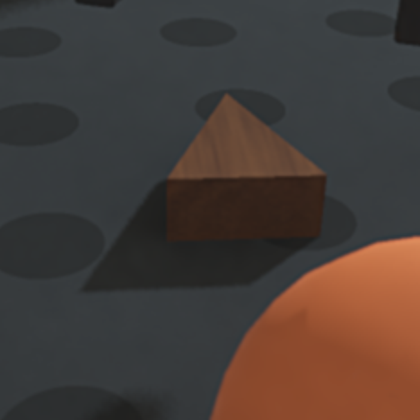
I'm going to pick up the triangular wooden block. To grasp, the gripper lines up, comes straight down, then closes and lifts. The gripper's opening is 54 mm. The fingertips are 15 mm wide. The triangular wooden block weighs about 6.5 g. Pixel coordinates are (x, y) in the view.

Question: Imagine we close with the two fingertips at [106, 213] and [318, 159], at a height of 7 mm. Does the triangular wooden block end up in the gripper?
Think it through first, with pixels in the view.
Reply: Way in: clear.
The fingers overlap it by 9 mm from their tips.
Width at the pads: 30 mm
Once gripped, the pads press on it head-on.
Weight: about 6.5 g
Center of mass: [238, 176], 4 mm horizontally from the middle of where it's gripped
The pads can hold that.
Answer: Yes.
